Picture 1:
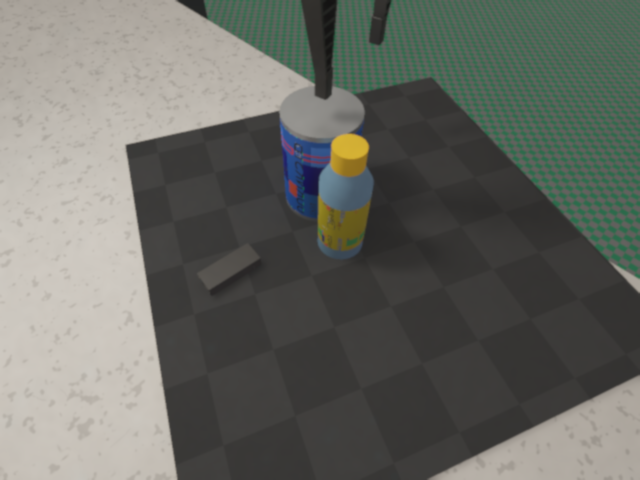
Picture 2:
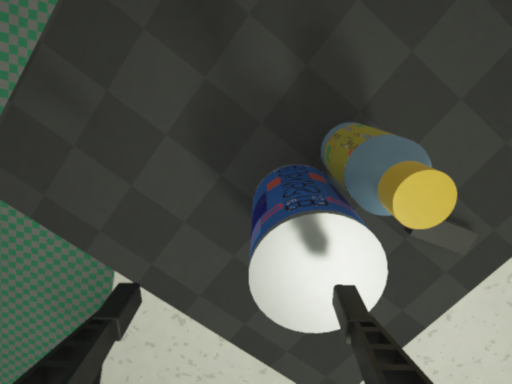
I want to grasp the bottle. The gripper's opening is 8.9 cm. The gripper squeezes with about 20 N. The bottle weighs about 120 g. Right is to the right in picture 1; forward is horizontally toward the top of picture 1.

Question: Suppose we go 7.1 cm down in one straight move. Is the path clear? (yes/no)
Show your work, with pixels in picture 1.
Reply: Path of the gripper's tip: (351, 66) to (345, 131)
Height above the table: 13.1 cm to 6.0 cm
After 2.2 cm, a finger hits the can at (319, 113).
Answer: no
